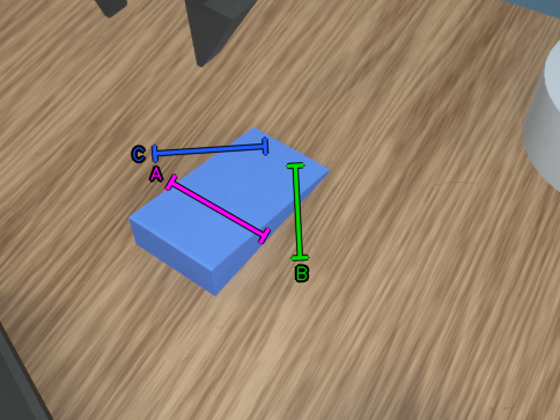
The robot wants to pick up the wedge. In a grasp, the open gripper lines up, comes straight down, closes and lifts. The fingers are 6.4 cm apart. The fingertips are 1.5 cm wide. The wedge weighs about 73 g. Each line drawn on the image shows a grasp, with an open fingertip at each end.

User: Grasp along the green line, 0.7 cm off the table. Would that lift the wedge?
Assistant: No.
